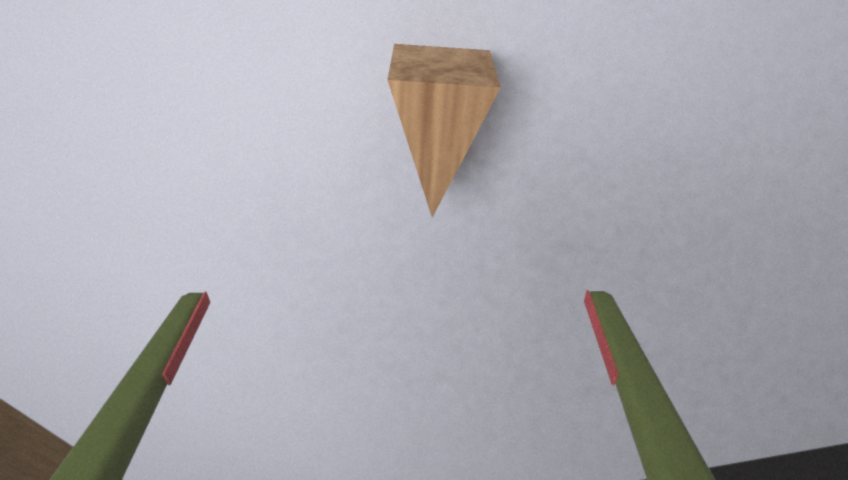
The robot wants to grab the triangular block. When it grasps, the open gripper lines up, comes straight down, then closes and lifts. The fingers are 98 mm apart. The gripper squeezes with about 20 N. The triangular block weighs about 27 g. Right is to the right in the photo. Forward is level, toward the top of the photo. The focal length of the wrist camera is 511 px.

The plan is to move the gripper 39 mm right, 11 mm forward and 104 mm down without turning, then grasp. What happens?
It's held firmly, and lifts cleanly.

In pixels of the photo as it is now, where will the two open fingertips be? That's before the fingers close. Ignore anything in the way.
[384, 100] and [626, 97]

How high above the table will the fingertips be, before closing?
11 mm
